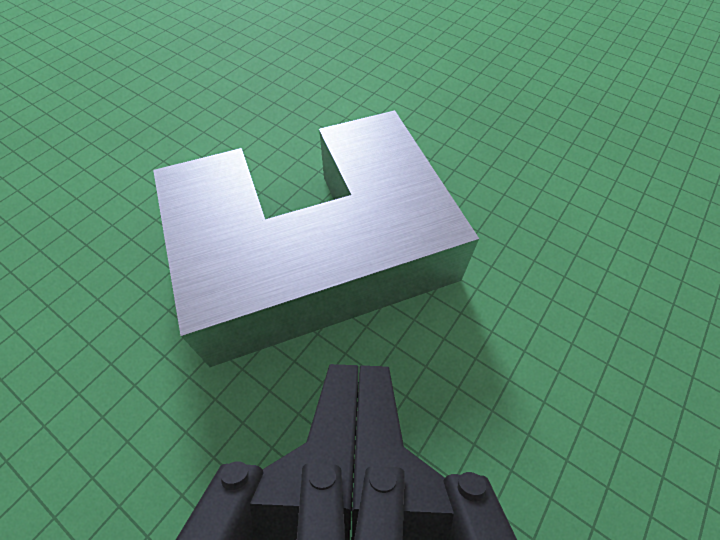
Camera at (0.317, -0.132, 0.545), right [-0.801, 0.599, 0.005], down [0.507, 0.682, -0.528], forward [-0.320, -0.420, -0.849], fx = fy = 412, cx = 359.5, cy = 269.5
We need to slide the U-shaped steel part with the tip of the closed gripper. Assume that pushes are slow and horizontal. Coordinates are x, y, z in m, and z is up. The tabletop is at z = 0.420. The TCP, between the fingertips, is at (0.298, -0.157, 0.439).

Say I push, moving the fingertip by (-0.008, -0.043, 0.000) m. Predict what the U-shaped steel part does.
It slides, and turns clockwise by about 15° (seen from above).
